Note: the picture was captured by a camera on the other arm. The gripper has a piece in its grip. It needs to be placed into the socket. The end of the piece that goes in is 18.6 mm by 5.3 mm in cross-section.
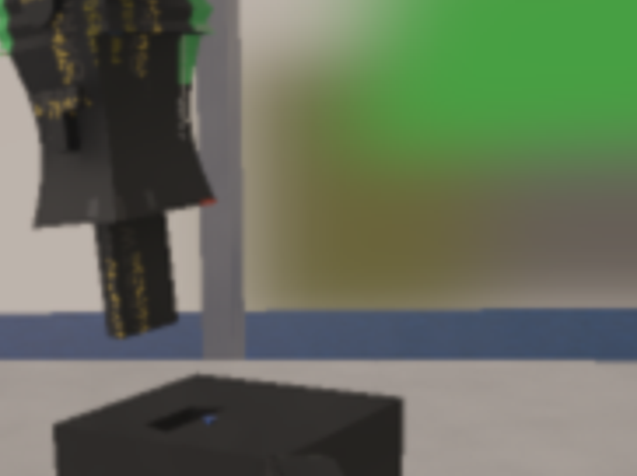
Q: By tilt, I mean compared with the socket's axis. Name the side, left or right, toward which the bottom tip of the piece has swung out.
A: right
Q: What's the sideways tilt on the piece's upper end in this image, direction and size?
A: Left, 4°
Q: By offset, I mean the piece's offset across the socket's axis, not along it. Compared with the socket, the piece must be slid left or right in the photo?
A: Right
